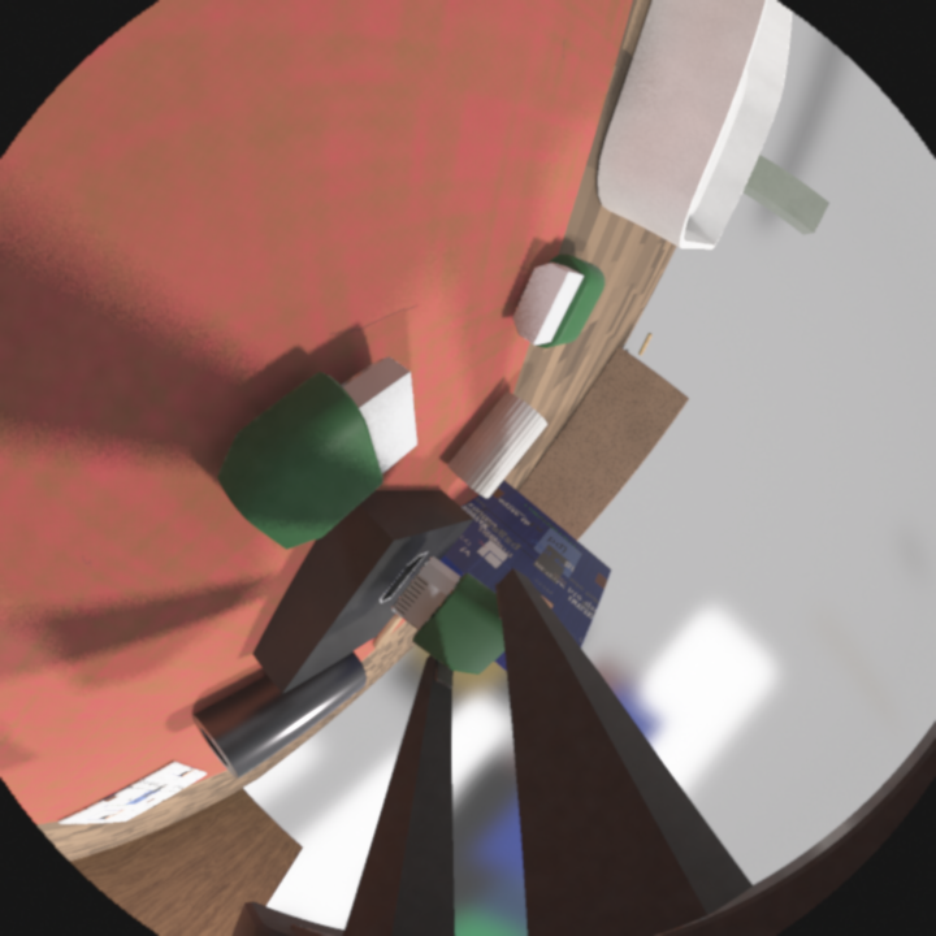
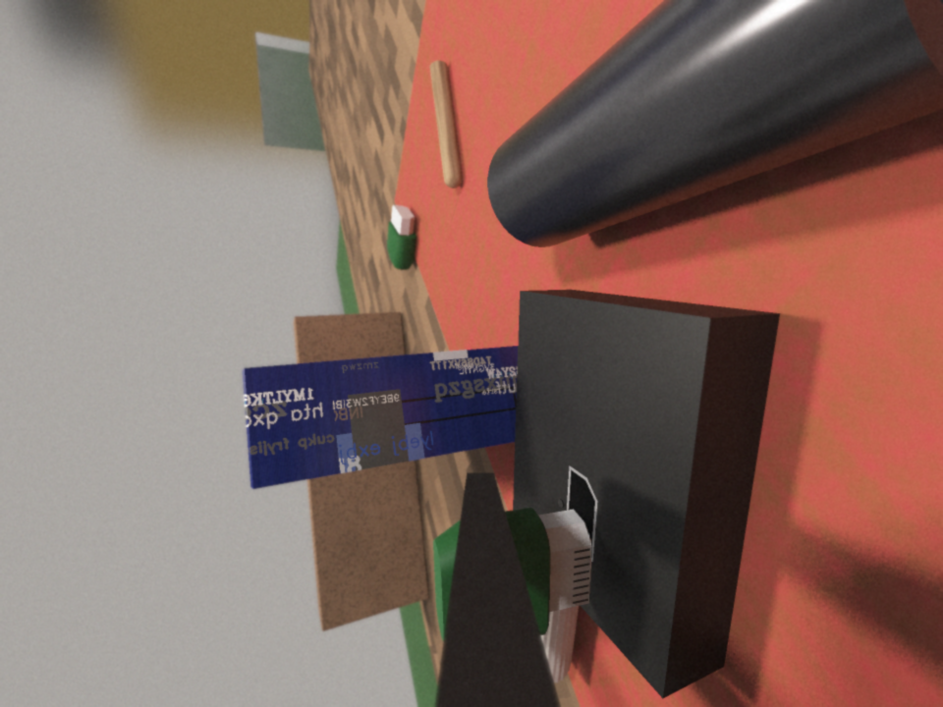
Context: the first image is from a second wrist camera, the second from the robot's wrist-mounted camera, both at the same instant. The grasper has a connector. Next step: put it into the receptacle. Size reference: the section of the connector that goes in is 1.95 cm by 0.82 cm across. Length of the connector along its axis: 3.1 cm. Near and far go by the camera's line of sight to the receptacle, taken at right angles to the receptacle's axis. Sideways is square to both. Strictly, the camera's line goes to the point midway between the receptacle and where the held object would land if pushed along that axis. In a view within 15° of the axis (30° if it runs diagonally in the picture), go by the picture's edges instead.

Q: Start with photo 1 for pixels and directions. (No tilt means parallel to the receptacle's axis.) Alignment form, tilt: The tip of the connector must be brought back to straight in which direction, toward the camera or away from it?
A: The tip must be brought back 8° away from the camera.
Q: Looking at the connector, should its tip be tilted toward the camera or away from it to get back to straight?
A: away
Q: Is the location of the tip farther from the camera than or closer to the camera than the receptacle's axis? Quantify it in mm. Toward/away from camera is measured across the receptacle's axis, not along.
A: 8.3 mm closer
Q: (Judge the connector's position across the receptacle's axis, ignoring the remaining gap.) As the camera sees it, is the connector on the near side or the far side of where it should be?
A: the near side
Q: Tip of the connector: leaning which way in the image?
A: Left
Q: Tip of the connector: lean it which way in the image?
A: Right
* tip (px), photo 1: [409, 585]
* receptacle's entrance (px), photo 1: [400, 579]
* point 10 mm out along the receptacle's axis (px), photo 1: [424, 602]
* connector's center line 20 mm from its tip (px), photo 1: [467, 628]
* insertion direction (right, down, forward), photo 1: [-0.73, -0.62, 0.28]
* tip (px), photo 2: [581, 561]
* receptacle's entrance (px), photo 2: [580, 519]
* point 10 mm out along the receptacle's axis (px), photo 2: [543, 529]
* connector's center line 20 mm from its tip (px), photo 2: [490, 579]
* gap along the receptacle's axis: 4.5 mm
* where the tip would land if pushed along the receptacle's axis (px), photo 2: [599, 555]
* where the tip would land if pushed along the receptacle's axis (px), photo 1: [397, 574]
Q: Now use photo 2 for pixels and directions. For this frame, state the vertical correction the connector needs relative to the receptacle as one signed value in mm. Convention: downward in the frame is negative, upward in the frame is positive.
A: +8.0 mm
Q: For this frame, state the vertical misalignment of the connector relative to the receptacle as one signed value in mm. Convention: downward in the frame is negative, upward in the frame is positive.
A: -8.0 mm
